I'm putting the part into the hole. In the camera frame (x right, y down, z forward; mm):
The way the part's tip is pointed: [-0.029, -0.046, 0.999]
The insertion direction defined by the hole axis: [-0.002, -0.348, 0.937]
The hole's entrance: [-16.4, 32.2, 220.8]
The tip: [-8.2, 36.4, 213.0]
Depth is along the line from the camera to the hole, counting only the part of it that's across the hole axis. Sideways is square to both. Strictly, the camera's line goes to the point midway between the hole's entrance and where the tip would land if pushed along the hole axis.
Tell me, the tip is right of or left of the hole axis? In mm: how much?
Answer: 8.3 mm right

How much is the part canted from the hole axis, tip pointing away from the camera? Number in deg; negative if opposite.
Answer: 18

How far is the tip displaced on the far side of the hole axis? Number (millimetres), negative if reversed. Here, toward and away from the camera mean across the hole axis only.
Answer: 0.4
